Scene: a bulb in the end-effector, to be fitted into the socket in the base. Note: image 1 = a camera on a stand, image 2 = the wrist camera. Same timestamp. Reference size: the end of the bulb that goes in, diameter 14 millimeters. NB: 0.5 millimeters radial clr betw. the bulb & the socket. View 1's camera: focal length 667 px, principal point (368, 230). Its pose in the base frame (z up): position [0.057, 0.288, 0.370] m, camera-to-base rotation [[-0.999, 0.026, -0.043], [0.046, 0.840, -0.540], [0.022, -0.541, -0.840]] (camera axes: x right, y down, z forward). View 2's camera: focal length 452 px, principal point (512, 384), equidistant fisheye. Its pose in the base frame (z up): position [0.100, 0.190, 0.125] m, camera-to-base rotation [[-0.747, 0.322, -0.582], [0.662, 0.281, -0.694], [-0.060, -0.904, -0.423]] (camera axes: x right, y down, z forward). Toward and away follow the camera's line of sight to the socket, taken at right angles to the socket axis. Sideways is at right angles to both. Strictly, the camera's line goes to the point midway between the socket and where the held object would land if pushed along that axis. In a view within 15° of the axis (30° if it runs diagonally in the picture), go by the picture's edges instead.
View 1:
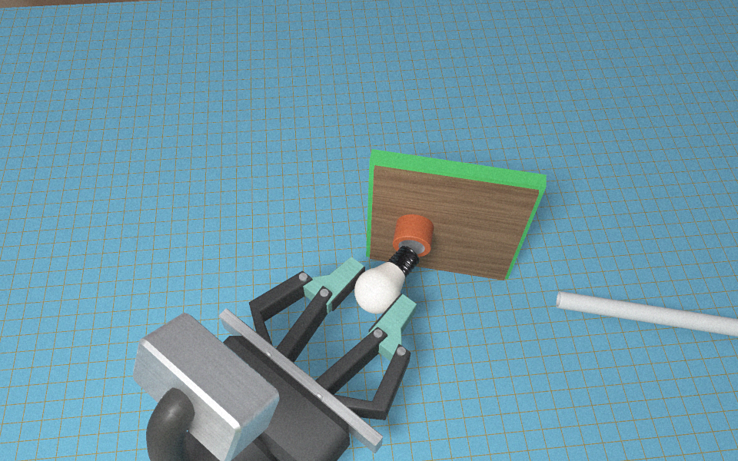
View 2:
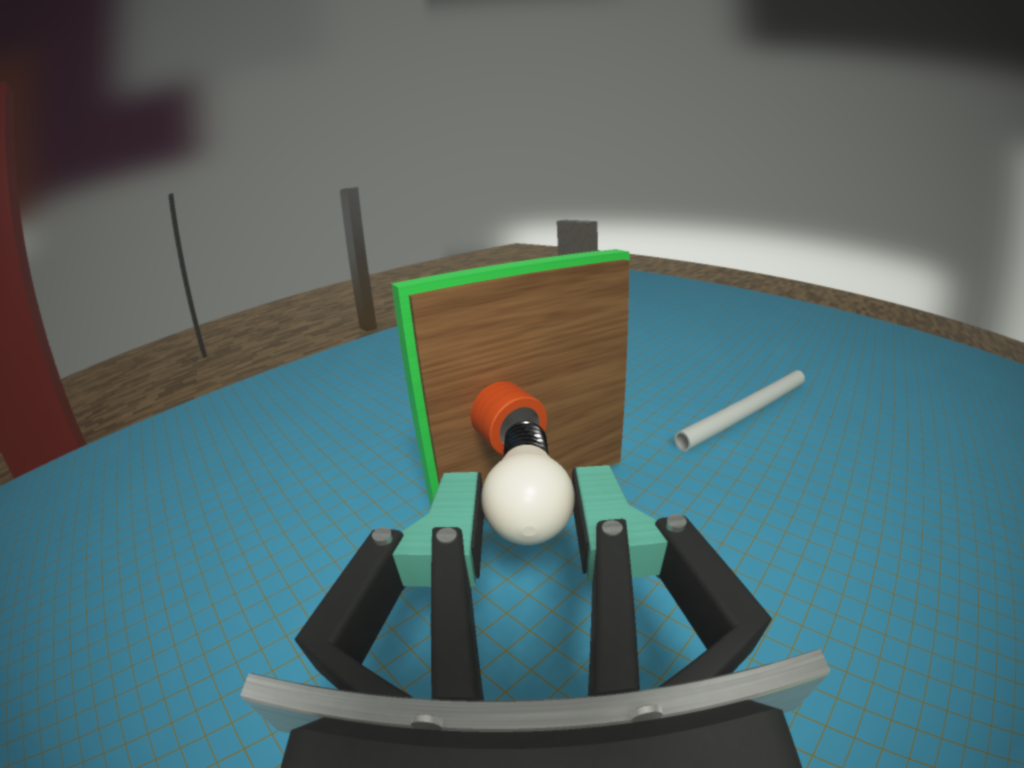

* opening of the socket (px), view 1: (411, 247)
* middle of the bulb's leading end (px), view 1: (410, 254)
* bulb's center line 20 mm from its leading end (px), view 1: (388, 278)
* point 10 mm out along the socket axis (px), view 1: (409, 262)
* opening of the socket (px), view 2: (519, 428)
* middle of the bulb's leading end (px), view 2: (525, 438)
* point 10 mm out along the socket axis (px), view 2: (536, 441)
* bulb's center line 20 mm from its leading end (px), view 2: (526, 476)
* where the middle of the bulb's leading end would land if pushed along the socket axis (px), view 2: (520, 434)
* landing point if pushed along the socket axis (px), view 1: (411, 249)
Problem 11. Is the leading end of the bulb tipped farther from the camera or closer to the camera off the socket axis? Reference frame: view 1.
closer
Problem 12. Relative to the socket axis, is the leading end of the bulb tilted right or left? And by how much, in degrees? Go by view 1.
29° right
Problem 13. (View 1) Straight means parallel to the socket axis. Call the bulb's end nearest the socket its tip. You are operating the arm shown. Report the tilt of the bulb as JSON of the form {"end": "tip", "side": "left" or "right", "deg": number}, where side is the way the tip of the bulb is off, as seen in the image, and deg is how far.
{"end": "tip", "side": "right", "deg": 29}
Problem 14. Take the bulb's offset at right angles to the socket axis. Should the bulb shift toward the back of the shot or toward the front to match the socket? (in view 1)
Toward the front
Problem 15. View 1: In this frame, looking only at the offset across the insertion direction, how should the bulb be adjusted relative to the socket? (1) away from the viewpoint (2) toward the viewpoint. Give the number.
2
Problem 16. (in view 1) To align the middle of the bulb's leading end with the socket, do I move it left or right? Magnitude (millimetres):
0.0 mm
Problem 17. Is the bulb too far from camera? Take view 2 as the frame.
Yes
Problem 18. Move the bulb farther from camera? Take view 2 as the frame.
No
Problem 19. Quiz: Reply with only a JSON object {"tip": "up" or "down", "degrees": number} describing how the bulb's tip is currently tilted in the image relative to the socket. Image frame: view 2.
{"tip": "up", "degrees": 24}
